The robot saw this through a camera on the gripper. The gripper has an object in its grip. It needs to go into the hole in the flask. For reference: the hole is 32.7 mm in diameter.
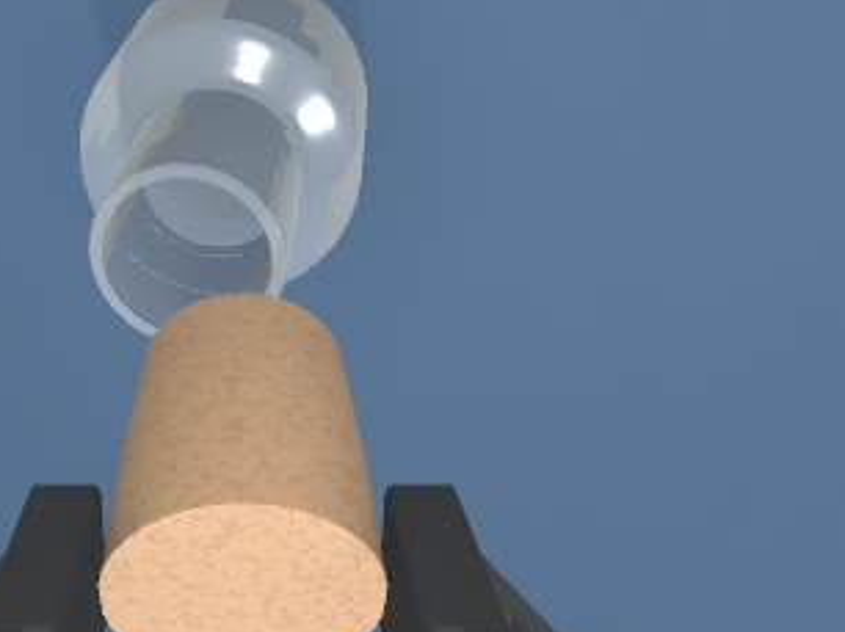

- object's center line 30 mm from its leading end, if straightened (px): (213, 505)
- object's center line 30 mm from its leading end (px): (242, 534)
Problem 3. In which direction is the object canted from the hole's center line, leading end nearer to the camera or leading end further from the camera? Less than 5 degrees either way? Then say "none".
nearer
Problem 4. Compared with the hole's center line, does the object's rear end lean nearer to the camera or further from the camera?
further
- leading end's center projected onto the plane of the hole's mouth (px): (278, 209)
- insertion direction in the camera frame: [0.12, -0.61, 0.78]
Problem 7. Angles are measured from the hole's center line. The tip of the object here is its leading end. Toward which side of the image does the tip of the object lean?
Left
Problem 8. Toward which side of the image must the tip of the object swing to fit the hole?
Right
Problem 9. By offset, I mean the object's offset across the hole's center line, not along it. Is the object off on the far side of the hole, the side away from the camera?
No
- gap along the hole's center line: 55.9 mm
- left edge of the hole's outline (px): (103, 235)
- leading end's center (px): (242, 372)
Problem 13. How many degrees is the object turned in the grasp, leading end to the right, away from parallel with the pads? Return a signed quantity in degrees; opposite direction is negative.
0
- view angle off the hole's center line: 28 degrees
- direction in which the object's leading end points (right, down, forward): [0.00, -0.73, 0.68]
